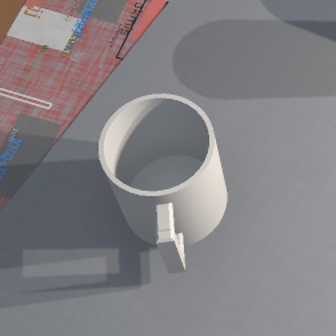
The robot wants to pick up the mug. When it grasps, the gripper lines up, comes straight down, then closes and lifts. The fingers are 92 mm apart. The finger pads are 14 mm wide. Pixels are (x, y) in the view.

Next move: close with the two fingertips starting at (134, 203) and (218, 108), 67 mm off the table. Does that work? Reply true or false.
false
